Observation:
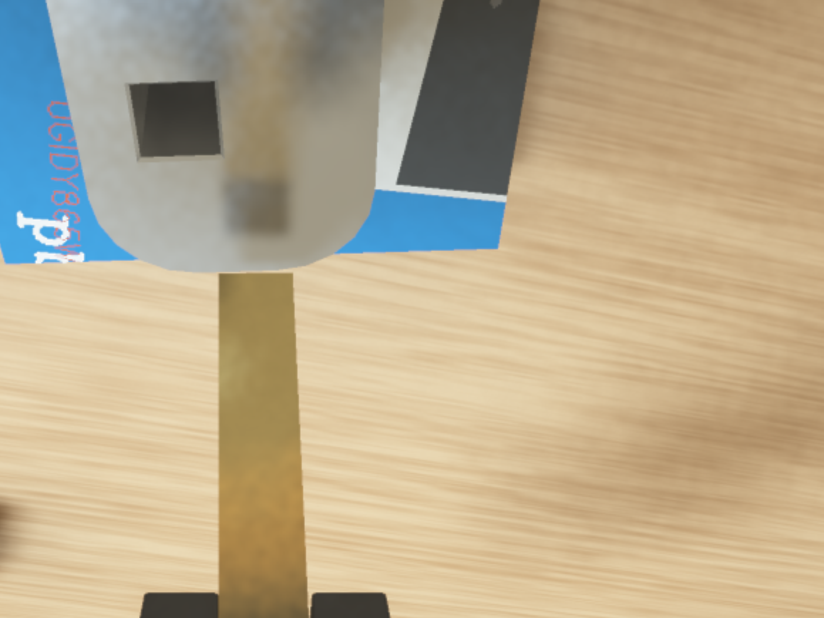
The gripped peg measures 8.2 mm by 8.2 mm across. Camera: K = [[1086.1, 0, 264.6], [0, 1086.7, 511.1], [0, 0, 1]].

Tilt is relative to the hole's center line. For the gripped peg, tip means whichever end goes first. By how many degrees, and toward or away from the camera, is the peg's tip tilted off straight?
5 degrees, toward the camera.

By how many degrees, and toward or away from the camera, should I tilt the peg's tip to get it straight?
5 degrees, away from the camera.

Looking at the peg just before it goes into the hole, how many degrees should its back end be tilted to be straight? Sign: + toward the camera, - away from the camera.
+5°

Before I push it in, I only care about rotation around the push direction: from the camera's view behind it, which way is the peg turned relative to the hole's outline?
Clockwise

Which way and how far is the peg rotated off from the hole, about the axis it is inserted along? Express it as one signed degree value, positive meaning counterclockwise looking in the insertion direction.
-2°

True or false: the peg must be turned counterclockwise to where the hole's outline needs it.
True

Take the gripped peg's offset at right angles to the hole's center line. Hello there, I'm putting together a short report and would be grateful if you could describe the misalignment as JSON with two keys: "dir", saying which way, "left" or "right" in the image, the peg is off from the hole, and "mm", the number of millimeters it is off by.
{"dir": "right", "mm": 9.5}

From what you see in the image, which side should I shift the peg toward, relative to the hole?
The left

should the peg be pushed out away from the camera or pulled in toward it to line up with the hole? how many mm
pulled in toward the camera, 16.6 mm

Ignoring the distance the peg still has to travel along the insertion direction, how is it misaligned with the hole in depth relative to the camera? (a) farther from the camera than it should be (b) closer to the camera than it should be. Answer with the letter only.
a

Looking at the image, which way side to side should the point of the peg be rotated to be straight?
Right

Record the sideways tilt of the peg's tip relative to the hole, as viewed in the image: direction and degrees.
Left, 2°

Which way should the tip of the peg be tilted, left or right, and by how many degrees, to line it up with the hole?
Right, 2 degrees
